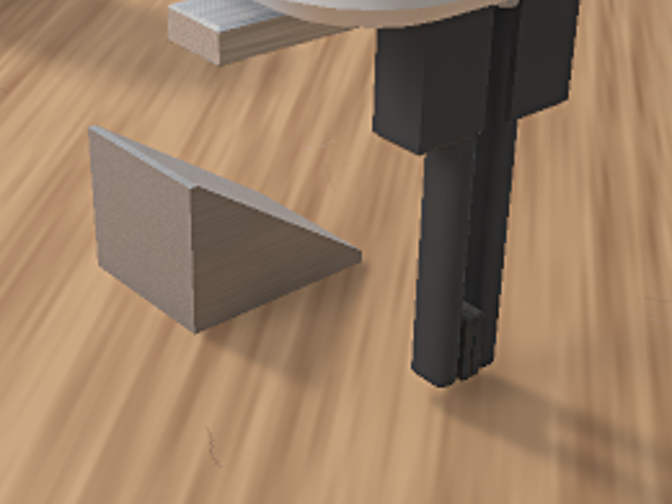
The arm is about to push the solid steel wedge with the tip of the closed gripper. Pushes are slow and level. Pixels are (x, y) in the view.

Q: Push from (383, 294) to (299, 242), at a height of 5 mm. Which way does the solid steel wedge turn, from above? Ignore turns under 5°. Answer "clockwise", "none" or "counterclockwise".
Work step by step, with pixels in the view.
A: In the view, it goes mostly left.
The center of mass is at (206, 226). Projected to the push's height, it's at (207, 255).
The push's line passes above the center of mass.
Pushing left, above the center of mass, turns it counterclockwise.
Answer: counterclockwise
